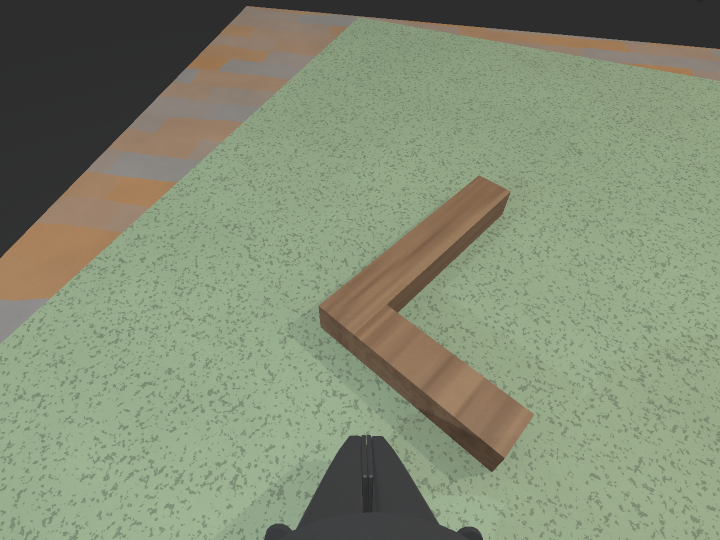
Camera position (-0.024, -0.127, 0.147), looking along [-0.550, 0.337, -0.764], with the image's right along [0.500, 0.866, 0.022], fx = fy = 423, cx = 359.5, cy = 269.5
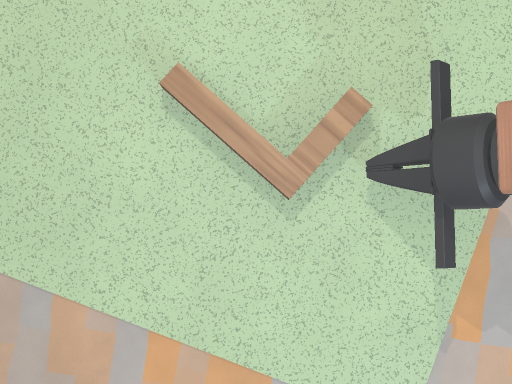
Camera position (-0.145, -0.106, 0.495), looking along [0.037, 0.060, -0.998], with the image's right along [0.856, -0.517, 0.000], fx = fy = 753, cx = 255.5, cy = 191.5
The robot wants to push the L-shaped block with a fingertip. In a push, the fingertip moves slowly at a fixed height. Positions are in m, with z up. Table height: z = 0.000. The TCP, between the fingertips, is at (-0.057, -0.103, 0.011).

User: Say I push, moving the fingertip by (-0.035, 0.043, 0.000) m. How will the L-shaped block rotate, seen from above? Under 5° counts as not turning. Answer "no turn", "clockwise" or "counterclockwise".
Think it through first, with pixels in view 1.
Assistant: The push goes from (365, 454) to (416, 315).
In view 1, it goes mostly up.
The center of mass is at (427, 292). Projected to the push's height, it's at (428, 287).
The push's line passes through the center of mass.
Pushing up, through the center of mass, slides it with almost no turn.
Answer: no turn

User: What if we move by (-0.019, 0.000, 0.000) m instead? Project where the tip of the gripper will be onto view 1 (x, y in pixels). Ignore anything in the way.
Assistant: (336, 402)

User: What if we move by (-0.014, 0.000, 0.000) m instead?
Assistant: (344, 416)

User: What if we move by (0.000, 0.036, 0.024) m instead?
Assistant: (475, 365)
